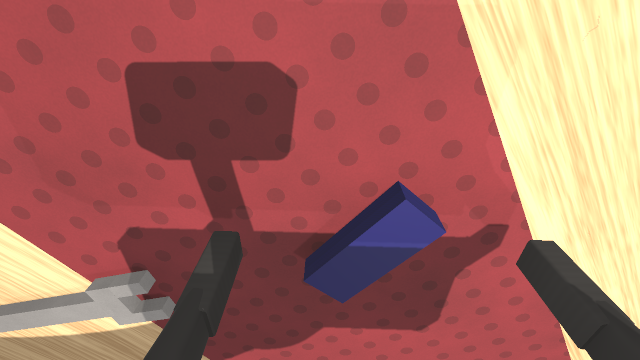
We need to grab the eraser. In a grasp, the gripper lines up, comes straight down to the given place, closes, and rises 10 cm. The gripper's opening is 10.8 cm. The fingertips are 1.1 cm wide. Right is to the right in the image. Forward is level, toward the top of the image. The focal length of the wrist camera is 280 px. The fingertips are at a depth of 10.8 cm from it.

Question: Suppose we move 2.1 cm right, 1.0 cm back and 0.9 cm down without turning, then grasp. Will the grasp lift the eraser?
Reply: Yes
